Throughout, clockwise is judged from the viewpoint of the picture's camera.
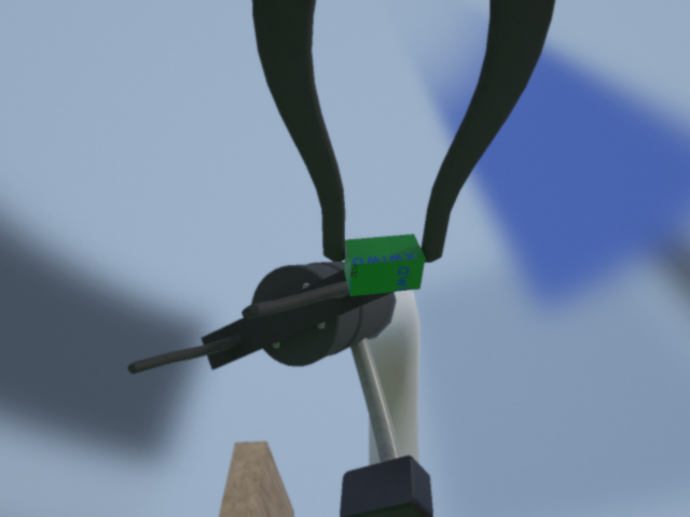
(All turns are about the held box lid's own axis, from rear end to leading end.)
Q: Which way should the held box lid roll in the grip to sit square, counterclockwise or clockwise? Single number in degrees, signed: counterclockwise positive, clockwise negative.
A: -9
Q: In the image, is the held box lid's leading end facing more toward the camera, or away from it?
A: away
